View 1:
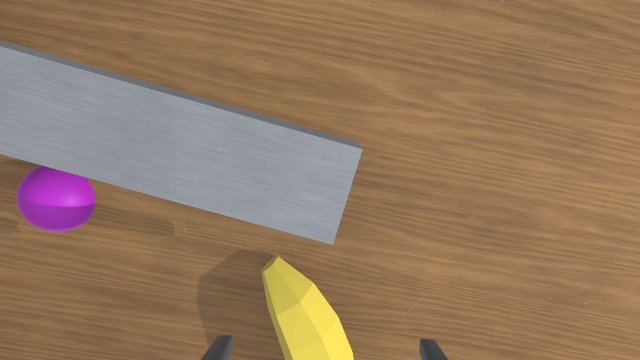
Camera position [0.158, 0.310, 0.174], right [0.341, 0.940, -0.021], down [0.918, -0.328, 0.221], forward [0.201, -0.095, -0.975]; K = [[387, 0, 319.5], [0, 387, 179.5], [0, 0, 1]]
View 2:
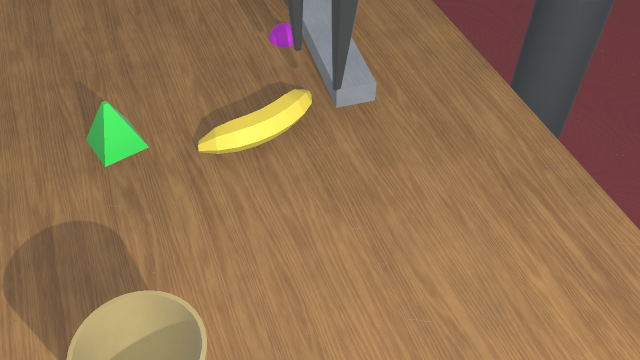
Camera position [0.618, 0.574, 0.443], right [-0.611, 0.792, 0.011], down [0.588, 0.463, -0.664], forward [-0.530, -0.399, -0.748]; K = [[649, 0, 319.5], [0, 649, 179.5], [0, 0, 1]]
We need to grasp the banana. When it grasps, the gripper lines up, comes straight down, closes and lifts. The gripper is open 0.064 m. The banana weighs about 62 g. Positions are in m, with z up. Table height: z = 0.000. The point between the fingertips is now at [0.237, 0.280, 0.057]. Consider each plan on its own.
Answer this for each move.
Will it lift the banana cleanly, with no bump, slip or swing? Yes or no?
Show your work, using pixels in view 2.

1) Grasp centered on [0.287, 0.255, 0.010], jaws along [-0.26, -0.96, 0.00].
Open fingertips: [245, 105] and [282, 141]
Their height above the table: 0.010 m
Way in: clear.
The fingers overlap it by 0.017 m from their tips.
Width at the pads: 0.032 m
Once gripped, the pads press on it head-on.
Weight: about 62 g
Center of mass: [263, 122], 0.005 m horizontally from the middle of where it's gripped
The pads can hold that.
Answer: Yes

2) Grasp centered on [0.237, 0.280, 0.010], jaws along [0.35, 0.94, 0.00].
Open fingertips: [299, 88] and [333, 125]
Their height above the table: 0.010 m
Way in: clear.
The fingers overlap it by 0.009 m from their tips.
They meet a corner or a slope.
That's too steep for friction to hold.
Answer: No

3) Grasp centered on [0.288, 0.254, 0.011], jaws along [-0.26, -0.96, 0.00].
Open fingertips: [244, 104] and [281, 141]
Their height above the table: 0.011 m
Way in: clear.
The fingers overlap it by 0.017 m from their tips.
Width at the pads: 0.032 m
Once gripped, the pads press on it head-on.
Weight: about 62 g
Center of mass: [263, 122], 0.005 m horizontally from the middle of where it's gripped
The pads can hold that.
Answer: Yes
